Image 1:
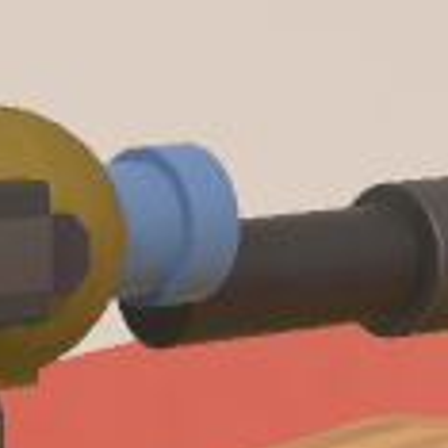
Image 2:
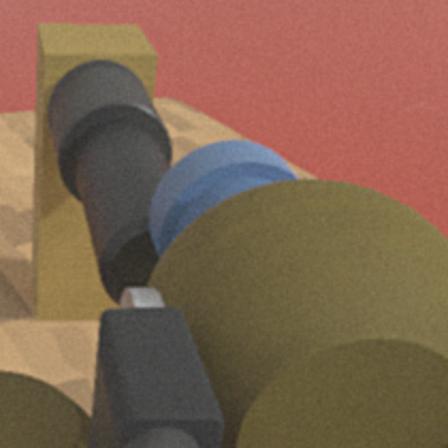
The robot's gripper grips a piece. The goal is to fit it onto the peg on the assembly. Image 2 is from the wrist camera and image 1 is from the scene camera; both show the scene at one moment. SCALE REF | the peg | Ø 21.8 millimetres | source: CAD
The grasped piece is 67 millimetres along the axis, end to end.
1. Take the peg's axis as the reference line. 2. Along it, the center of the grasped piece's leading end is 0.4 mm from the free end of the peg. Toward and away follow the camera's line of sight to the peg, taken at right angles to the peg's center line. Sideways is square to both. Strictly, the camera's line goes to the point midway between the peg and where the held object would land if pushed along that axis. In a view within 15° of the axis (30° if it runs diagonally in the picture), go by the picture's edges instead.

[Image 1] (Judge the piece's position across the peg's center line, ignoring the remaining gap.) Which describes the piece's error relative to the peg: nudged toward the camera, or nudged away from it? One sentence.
It's nudged toward the camera.
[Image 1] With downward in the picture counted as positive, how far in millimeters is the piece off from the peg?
-11 mm
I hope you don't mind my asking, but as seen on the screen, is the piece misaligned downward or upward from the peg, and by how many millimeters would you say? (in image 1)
Upward, 11 mm
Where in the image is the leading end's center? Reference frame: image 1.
(187, 222)
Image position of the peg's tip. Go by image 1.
(147, 290)
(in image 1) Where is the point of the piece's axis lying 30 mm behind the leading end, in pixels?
(60, 236)
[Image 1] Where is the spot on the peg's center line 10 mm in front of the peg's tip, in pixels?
(106, 295)
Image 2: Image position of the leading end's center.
(223, 211)
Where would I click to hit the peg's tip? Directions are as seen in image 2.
(156, 271)
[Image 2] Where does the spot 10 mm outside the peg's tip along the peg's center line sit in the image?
(165, 296)
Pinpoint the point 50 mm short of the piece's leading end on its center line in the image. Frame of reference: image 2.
(308, 359)
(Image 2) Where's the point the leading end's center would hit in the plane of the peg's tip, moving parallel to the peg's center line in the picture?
(222, 210)
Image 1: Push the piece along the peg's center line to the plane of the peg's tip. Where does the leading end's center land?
(189, 222)
